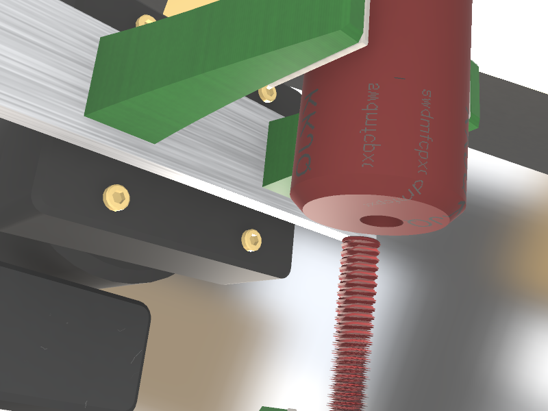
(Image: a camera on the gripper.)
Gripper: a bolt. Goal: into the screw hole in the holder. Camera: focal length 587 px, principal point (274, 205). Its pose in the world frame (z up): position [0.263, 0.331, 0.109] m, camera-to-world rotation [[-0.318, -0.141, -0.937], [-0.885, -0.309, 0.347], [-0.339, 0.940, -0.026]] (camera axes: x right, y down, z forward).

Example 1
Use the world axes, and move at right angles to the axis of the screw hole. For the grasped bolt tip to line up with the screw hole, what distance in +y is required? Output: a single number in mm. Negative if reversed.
-3

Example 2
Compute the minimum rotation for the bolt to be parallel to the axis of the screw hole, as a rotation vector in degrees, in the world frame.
[0, 0, 0]

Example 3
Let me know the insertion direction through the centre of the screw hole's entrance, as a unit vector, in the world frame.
[-0.16, 0.28, -0.95]

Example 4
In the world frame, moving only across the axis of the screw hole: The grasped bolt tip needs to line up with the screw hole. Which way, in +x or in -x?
+x

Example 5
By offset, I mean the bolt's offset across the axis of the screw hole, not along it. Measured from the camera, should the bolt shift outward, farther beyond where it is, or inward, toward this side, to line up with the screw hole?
Inward

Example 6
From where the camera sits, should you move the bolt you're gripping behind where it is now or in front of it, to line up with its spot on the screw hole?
In front
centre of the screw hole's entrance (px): (381, 221)
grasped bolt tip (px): (361, 240)
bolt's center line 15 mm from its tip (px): (352, 341)
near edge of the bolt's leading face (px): (361, 235)
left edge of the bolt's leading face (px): (342, 238)
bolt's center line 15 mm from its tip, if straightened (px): (353, 341)
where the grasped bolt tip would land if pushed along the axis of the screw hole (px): (362, 223)
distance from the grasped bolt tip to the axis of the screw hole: 3 mm
